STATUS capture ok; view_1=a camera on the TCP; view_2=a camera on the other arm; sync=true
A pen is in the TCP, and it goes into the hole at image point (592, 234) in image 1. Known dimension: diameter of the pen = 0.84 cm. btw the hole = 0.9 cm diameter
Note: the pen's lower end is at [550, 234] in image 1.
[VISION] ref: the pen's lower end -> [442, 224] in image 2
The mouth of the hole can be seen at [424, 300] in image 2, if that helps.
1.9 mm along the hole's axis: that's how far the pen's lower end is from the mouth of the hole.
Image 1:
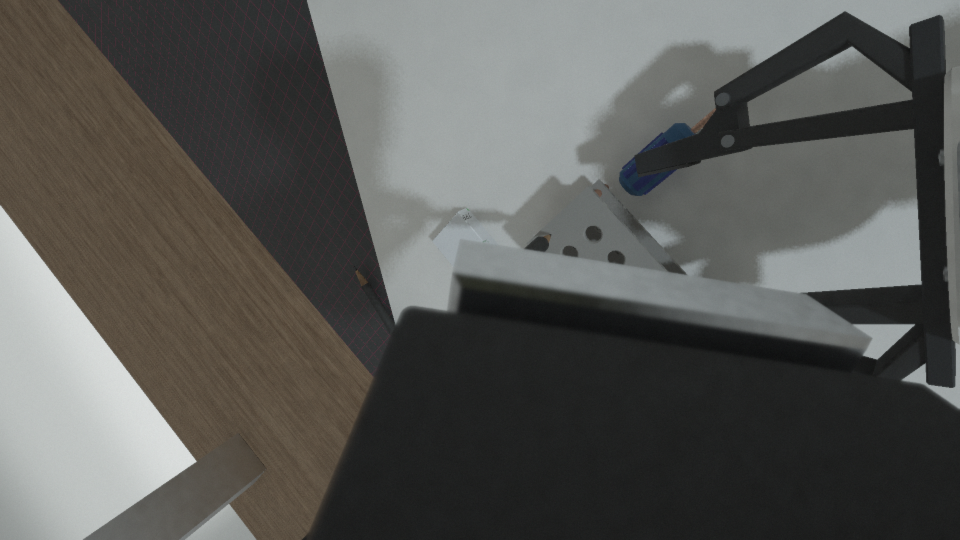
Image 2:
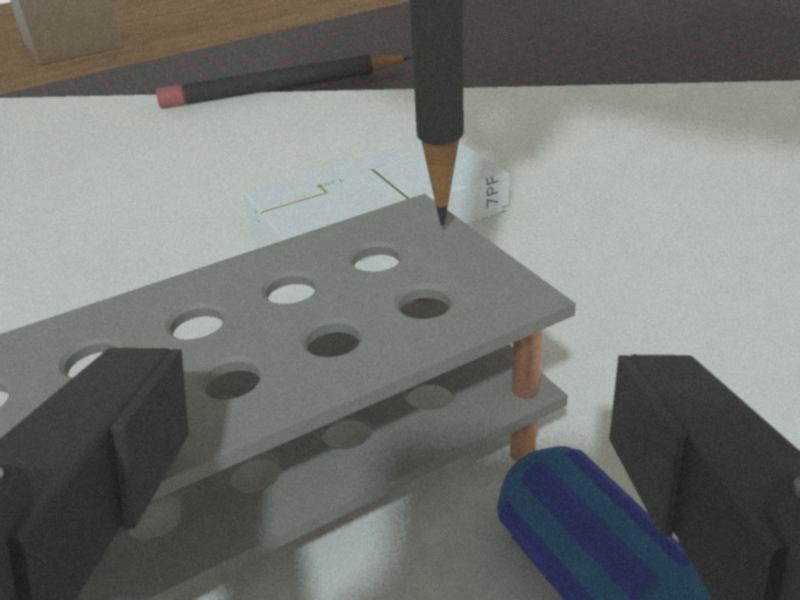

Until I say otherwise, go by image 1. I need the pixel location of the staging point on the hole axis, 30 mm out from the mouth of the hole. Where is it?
[575, 251]
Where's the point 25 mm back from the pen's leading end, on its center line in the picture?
[538, 247]
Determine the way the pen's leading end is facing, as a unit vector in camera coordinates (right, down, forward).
[0.40, -0.32, 0.86]
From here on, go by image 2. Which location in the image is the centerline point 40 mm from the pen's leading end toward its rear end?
[437, 19]
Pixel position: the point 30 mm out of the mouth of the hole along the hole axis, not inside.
[415, 137]
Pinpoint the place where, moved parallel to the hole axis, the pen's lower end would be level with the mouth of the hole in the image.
[442, 233]
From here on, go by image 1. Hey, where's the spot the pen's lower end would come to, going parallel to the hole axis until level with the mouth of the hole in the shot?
[551, 233]
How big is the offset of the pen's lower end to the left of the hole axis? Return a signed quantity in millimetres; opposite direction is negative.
22.4
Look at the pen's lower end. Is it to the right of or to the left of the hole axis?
Left
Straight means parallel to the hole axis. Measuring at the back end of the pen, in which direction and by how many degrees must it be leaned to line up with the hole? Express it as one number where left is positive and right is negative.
+6°
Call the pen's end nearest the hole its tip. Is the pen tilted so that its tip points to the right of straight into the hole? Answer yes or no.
no
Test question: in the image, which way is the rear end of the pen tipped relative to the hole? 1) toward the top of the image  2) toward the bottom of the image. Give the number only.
1
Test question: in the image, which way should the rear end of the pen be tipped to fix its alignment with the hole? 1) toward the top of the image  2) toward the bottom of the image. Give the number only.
2
